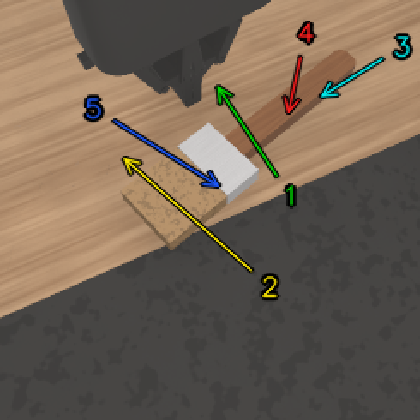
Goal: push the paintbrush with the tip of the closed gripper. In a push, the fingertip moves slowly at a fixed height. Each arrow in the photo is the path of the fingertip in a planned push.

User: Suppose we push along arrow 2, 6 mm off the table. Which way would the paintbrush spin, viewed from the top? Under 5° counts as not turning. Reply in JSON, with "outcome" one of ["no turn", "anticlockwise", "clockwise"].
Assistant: {"outcome": "clockwise"}
